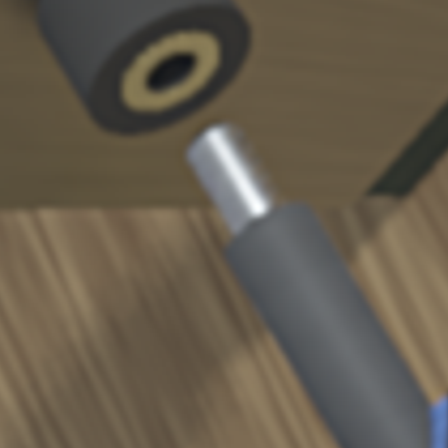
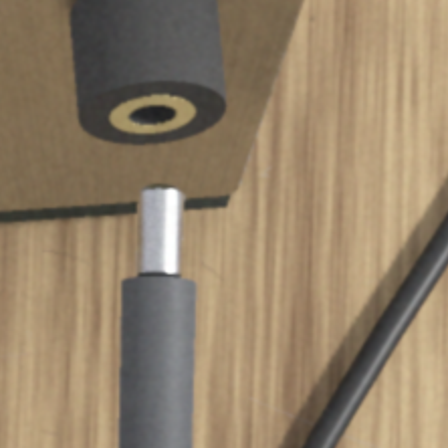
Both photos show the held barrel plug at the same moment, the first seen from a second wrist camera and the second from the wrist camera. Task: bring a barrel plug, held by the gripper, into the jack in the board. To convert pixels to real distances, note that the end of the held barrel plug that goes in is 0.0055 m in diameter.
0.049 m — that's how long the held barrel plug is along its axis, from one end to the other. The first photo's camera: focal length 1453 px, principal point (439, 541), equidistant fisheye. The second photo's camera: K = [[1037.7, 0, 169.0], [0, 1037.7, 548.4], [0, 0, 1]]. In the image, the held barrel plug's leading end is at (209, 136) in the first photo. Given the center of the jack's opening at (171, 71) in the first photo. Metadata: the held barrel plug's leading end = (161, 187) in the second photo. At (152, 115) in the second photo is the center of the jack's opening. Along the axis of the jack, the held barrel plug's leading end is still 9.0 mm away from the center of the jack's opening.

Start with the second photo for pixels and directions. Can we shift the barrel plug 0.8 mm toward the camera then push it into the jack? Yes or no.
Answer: No. That move goes the wrong way. Swing the barrel plug's tail end 7° right and 5° toward the camera, pivoting on its leading end. Shift the barrel plug 0.8 mm away from the camera. Then slide it straight in.
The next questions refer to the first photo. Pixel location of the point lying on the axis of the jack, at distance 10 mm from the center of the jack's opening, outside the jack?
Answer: (219, 145)
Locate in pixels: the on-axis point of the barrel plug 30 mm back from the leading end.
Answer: (373, 407)
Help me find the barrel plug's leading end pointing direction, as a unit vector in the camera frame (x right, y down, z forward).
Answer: [-0.52, -0.85, 0.08]
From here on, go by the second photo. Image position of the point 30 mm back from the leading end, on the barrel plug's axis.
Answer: (155, 442)
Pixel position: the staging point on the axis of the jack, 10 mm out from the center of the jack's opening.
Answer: (159, 198)
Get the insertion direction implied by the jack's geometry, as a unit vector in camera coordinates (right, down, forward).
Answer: [-0.09, -1.00, 0.00]
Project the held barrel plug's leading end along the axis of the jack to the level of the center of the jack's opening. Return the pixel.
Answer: (154, 112)
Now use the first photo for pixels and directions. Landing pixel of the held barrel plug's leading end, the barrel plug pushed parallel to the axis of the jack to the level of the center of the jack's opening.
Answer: (165, 69)
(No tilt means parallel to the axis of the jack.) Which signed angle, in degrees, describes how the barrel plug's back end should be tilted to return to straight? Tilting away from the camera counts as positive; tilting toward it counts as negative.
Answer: -8°
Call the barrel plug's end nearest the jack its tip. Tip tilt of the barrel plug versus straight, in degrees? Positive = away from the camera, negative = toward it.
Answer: -8°
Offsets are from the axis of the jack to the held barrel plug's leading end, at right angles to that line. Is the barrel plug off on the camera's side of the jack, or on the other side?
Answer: the camera's side
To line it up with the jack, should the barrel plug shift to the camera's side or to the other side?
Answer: the other side
